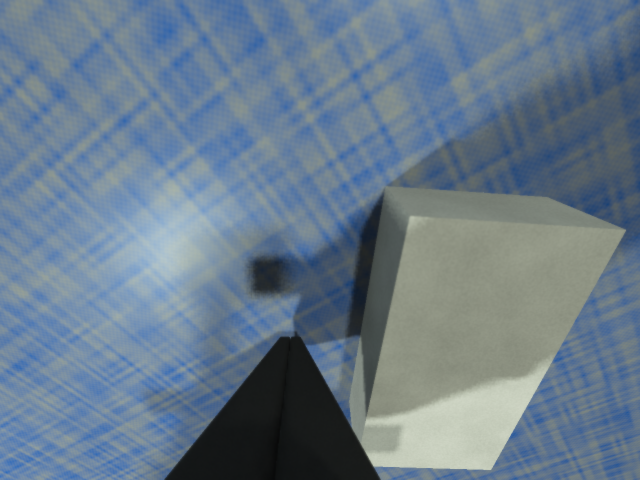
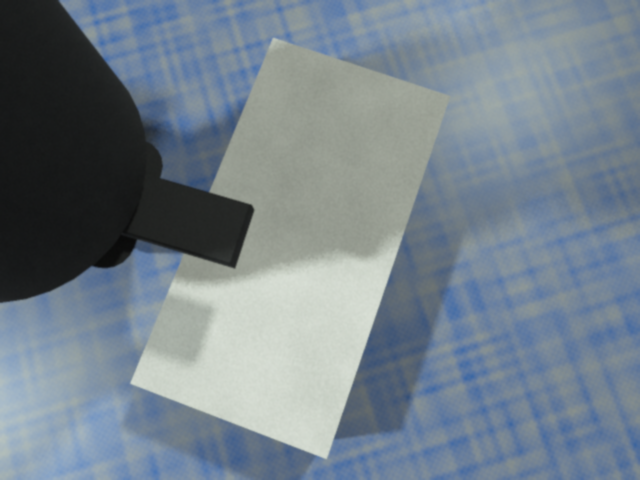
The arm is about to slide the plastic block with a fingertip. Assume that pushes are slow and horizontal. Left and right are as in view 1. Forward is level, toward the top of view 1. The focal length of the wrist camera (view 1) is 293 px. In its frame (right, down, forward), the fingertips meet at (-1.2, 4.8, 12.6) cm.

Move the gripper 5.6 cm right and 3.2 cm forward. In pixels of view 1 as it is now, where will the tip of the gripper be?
(432, 286)

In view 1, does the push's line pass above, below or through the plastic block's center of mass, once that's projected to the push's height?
Above it

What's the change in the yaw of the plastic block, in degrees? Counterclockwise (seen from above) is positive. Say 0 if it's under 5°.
-21
